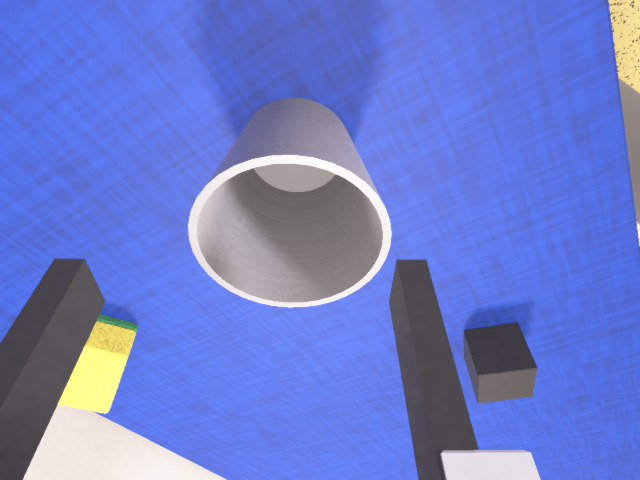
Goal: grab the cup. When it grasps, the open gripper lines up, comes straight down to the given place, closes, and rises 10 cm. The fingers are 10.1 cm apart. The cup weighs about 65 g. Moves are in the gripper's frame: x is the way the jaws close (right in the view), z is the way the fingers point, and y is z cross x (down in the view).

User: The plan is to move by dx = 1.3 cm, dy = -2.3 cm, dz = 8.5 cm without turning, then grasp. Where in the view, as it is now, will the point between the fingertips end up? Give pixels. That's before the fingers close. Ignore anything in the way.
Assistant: (291, 109)

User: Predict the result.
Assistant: It slips out as the fingers close.
